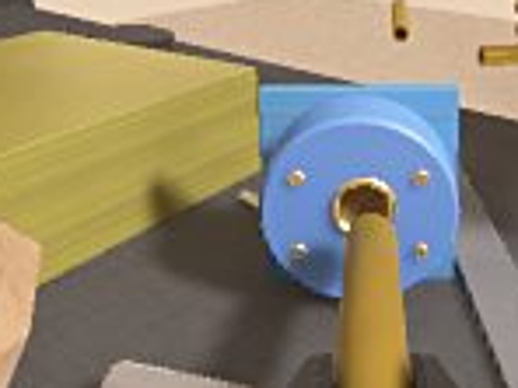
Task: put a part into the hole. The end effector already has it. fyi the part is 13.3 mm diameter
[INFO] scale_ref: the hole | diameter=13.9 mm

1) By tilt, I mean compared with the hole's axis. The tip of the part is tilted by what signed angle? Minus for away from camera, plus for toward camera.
-7°
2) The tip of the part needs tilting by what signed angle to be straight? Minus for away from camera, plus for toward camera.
+7°
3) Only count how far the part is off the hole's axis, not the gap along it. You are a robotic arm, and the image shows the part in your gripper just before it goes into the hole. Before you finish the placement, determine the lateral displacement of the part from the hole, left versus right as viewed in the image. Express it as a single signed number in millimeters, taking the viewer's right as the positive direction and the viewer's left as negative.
+2 mm
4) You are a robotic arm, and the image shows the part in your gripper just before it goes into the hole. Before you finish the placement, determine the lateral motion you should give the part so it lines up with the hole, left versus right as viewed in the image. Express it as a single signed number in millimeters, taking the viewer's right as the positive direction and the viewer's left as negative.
-2 mm
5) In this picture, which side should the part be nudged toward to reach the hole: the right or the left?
It should be nudged toward the left.
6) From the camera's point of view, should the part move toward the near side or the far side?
Toward the near side.
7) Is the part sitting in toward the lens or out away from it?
out
